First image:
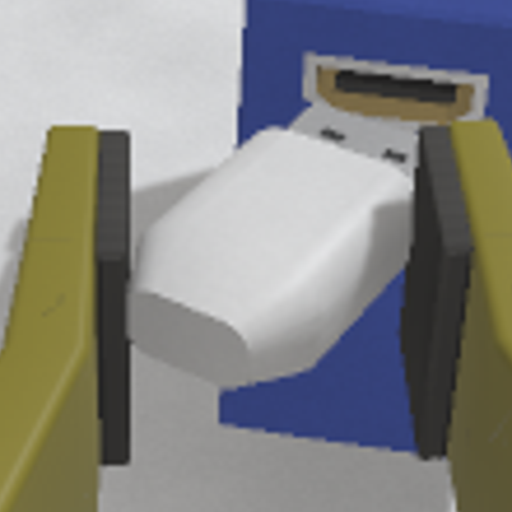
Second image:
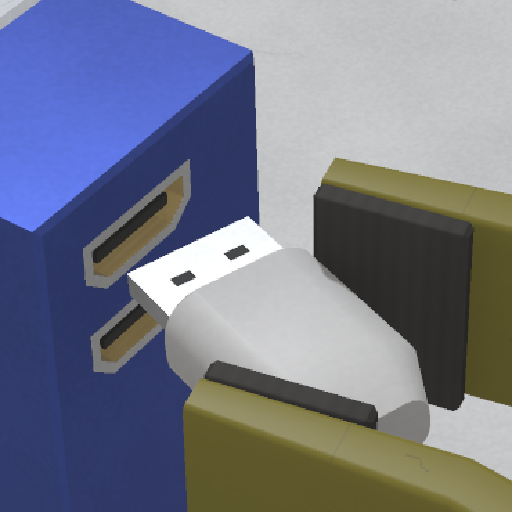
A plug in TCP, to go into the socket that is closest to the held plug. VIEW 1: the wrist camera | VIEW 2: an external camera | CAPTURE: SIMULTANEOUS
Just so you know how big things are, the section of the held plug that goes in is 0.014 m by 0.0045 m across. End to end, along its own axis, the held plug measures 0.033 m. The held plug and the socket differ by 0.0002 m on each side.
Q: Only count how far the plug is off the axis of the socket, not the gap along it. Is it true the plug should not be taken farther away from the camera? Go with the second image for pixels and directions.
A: Yes

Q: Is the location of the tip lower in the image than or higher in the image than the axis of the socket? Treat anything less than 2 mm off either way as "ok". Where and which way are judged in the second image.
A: ok

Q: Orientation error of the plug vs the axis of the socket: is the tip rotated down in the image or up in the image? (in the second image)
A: up

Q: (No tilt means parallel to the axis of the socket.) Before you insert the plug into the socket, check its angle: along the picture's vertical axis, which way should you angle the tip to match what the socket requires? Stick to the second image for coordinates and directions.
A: Down

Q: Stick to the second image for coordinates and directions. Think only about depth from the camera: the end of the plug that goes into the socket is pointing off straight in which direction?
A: Away from the camera

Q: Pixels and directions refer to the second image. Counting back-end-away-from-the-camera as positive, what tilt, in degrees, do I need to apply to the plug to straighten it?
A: 16 degrees
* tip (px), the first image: [384, 144]
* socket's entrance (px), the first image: [393, 97]
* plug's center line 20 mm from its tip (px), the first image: [270, 257]
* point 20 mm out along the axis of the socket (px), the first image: [365, 231]
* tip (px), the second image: [189, 260]
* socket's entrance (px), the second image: [139, 230]
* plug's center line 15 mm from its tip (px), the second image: [272, 341]
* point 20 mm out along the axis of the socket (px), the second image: [302, 306]
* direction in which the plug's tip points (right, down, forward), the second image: [-0.60, -0.46, 0.66]
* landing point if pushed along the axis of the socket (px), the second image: [139, 237]
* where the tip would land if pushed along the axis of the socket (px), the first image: [392, 104]

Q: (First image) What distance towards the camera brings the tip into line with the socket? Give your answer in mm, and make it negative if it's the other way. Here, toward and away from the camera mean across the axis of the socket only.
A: 0.9

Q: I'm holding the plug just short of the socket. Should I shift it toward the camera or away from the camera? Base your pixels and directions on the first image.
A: I should shift it toward the camera.
